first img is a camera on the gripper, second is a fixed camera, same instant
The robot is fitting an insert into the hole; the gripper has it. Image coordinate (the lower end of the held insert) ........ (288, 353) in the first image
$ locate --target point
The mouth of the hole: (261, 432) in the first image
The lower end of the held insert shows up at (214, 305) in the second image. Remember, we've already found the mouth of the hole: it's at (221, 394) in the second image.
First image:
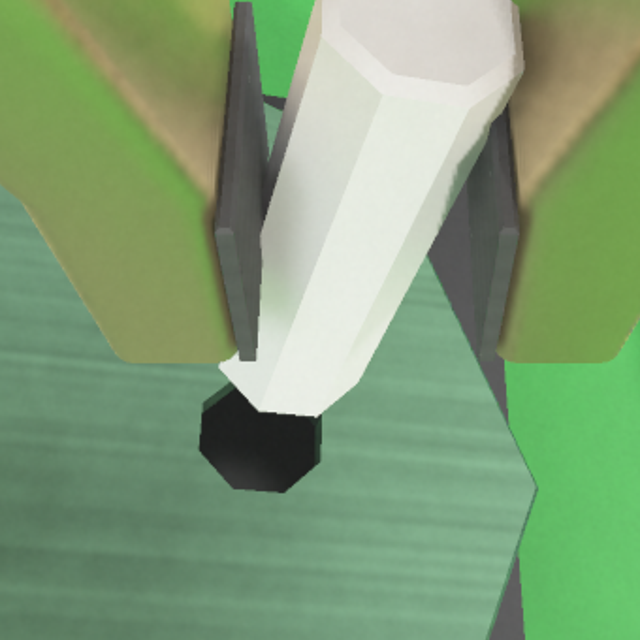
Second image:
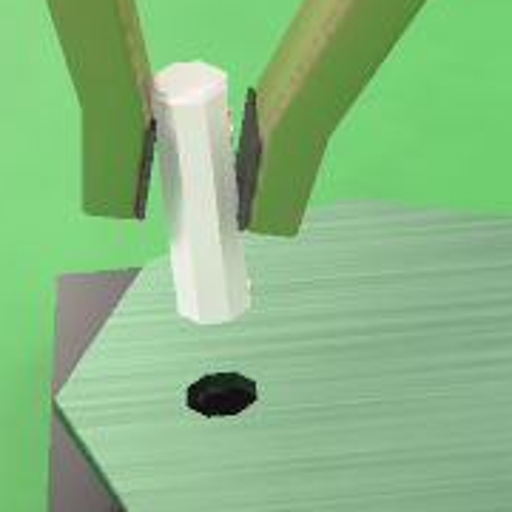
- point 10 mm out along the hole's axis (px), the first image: (280, 385)
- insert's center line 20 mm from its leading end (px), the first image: (342, 220)
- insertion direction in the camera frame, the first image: [-0.23, 0.56, 0.80]
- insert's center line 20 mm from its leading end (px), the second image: (201, 197)
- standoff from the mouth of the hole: 17.0 mm
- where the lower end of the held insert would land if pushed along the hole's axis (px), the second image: (224, 392)
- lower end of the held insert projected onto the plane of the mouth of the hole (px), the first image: (255, 436)

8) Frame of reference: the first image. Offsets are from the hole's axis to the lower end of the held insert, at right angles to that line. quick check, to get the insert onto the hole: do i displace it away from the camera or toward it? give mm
away from the camera, 0.6 mm

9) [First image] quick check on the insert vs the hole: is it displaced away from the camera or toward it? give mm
toward the camera, 0.6 mm

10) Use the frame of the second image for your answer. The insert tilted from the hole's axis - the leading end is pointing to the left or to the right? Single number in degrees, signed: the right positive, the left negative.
0

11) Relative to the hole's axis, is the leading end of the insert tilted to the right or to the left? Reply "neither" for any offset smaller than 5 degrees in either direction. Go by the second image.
neither
